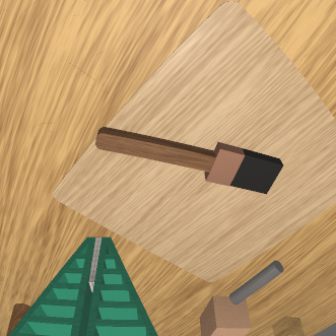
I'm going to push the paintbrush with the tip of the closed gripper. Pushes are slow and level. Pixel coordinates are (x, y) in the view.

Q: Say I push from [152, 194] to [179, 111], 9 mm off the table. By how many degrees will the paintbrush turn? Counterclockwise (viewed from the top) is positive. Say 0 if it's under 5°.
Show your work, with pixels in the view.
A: In the view, it goes mostly up.
The center of mass is at [207, 160].
The push's line passes left of the center of mass.
Pushing up, left of the center of mass, turns it clockwise.
Answer: -35
